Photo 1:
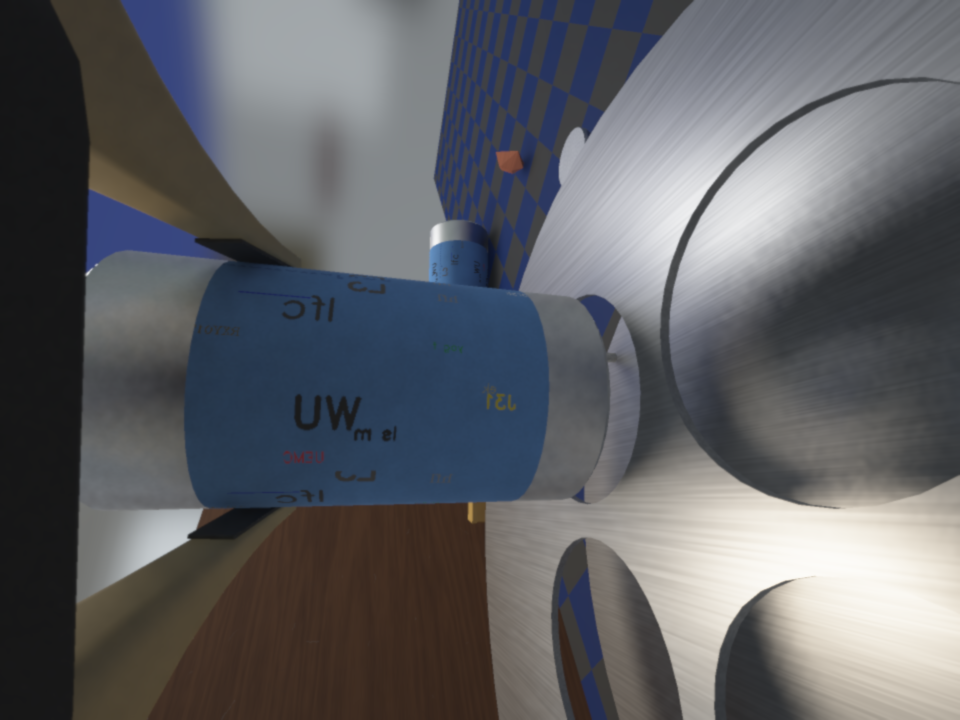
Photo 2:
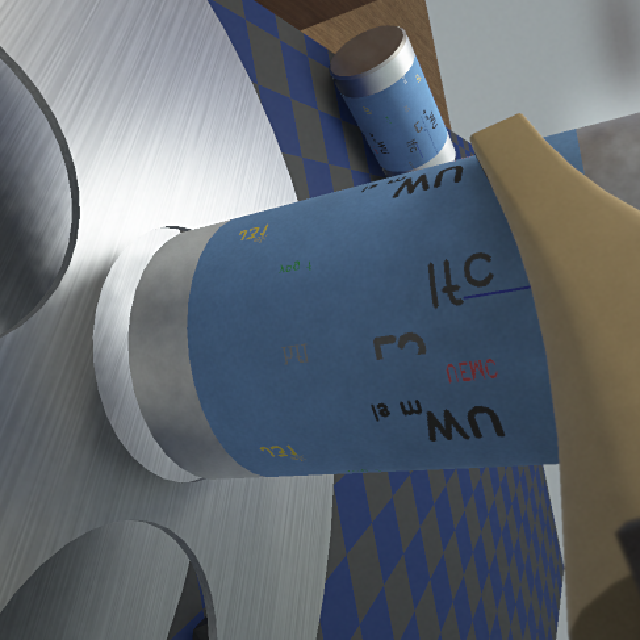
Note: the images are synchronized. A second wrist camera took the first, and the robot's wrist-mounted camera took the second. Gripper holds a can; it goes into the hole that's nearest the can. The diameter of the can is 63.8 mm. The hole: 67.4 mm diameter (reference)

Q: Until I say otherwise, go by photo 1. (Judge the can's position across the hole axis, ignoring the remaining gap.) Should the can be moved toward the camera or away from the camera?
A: away from the camera
